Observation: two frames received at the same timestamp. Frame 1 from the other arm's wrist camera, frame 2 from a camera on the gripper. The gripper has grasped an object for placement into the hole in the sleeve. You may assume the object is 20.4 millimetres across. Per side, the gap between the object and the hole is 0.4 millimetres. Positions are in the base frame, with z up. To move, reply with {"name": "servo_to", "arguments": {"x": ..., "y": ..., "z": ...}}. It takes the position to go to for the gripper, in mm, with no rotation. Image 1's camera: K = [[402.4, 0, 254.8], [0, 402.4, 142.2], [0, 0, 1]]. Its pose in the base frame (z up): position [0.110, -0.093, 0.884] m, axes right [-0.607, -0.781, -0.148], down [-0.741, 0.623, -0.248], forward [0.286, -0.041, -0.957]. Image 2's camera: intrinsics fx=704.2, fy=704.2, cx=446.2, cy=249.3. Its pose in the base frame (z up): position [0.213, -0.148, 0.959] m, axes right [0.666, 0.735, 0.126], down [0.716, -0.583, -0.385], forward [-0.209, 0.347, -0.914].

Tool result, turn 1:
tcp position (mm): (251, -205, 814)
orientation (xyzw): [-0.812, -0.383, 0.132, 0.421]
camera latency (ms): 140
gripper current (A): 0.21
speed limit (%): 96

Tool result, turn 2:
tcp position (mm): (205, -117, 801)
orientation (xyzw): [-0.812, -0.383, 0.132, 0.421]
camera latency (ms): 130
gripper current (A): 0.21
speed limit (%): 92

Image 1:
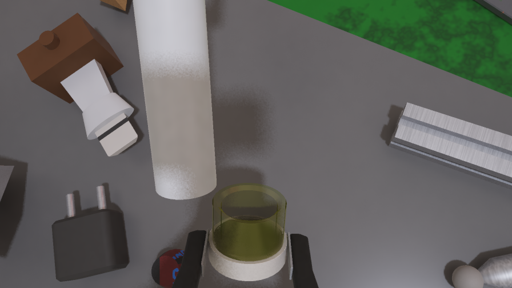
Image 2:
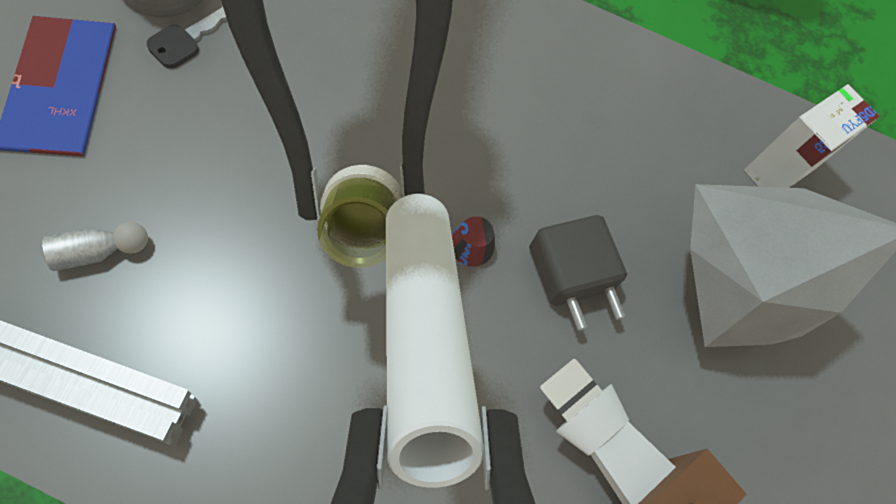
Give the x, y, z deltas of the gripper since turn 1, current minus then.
(-46, 88, -13)

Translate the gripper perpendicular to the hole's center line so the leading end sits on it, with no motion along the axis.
{"name": "servo_to", "arguments": {"x": 196, "y": -136, "z": 791}}
